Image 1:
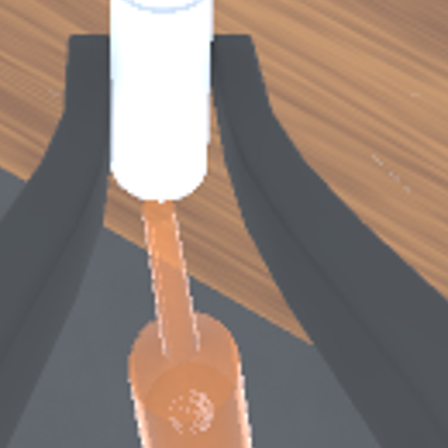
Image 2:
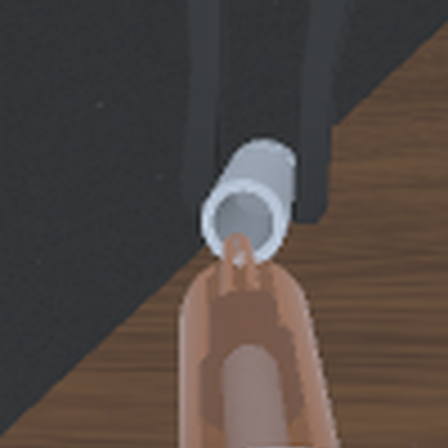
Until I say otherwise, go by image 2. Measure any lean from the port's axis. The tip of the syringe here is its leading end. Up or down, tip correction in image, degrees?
Down 3°
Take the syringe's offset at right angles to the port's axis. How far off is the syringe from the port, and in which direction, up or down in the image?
1 mm down
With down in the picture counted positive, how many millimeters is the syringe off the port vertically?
1 mm
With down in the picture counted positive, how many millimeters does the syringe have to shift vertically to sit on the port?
-1 mm
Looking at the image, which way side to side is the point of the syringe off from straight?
Left
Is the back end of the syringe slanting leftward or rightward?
It slants rightward.
